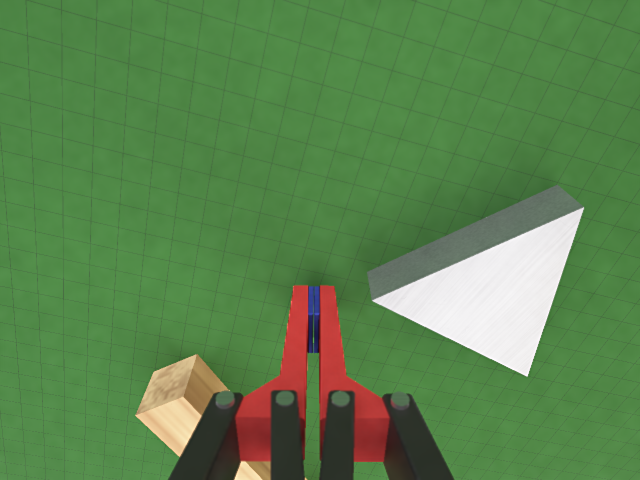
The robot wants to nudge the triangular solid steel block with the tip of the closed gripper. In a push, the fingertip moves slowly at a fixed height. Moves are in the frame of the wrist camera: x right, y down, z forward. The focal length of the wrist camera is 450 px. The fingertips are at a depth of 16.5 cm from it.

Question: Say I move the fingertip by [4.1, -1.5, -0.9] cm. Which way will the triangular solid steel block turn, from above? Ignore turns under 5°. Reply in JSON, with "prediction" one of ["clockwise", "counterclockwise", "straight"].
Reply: {"prediction": "clockwise"}

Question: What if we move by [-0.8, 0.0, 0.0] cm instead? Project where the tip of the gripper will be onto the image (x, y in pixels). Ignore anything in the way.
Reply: [290, 305]
